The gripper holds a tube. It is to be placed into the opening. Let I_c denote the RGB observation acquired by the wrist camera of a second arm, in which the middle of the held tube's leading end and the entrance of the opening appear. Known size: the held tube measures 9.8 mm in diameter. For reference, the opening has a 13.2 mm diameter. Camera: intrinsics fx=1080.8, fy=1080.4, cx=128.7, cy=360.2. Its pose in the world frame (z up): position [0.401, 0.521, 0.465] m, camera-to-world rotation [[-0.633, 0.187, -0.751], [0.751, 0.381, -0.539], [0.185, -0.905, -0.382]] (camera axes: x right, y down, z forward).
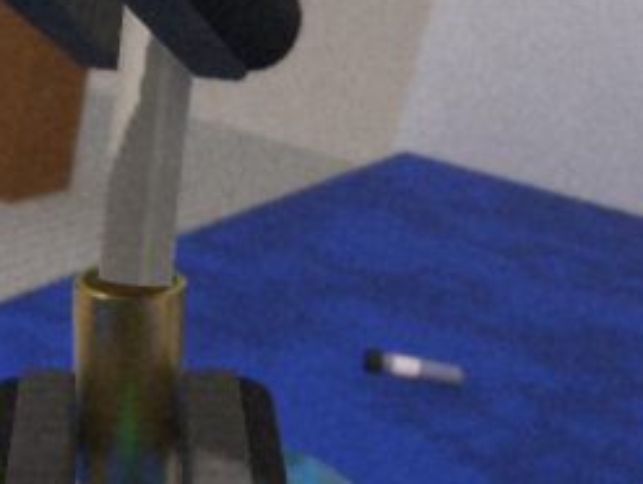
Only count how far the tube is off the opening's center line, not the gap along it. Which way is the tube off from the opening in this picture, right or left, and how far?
Right, 0.7 mm

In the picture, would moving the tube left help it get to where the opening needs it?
Yes

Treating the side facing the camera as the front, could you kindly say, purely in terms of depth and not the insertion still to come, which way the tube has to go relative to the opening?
Toward the back

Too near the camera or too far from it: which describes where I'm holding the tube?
Too near the camera.

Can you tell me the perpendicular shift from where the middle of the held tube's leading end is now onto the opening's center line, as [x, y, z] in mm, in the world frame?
[-3.4, -3.8, -0.1]

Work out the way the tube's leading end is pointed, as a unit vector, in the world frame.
[0.12, 0.21, -0.97]

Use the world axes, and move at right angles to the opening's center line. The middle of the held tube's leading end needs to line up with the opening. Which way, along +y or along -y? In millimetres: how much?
-y, 3.8 mm

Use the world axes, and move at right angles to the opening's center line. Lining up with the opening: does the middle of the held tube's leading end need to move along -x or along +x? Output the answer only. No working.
-x

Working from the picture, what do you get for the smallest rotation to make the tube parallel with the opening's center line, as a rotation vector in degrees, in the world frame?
[-4, 13, 2]

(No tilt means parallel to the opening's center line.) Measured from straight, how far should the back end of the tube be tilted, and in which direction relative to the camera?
13°, toward the camera

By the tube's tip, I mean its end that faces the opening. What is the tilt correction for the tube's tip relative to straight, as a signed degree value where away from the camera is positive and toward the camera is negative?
+13°

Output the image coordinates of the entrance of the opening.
[129, 278]

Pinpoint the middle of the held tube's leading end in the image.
[134, 281]

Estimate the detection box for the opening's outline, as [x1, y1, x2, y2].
[81, 264, 176, 294]

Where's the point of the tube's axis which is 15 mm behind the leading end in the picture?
[146, 167]

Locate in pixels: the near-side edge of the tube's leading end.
[135, 285]

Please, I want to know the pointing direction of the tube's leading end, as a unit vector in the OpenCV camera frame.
[-0.10, 0.98, 0.17]

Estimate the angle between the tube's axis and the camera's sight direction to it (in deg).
84 degrees

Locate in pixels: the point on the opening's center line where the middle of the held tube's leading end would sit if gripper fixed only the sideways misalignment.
[129, 269]

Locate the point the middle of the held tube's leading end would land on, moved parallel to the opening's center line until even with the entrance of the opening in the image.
[134, 290]
